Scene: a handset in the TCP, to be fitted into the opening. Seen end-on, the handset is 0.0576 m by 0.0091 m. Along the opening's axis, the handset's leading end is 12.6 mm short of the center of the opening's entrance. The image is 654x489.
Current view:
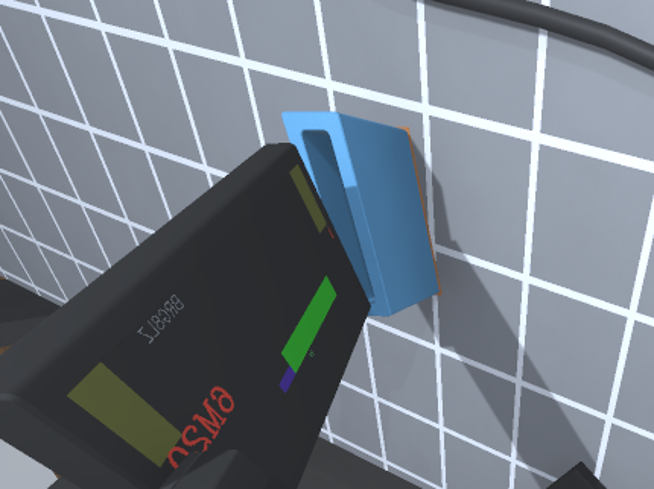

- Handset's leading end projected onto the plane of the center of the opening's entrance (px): (346, 233)

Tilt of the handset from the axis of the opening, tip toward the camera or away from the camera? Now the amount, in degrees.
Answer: Away, 10°

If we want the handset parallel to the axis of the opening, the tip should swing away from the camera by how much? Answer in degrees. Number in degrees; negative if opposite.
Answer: -10
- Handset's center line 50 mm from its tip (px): (275, 313)

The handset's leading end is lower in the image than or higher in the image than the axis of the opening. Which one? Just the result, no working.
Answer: Lower

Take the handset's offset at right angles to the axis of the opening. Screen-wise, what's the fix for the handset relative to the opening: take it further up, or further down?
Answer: Take it further up on the screen.
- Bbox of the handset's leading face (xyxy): [267, 144, 370, 307]
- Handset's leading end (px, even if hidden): (326, 236)

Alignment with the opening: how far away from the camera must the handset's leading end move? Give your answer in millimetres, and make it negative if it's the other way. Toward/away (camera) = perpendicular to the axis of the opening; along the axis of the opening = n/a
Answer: +0.8
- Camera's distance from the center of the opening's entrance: 21.4 cm
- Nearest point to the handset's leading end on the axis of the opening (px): (319, 227)
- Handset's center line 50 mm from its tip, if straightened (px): (202, 253)

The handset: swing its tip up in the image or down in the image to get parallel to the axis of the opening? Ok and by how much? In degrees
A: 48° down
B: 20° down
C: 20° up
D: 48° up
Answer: B

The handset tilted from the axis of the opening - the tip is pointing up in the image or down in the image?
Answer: Up
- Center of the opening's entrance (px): (341, 224)
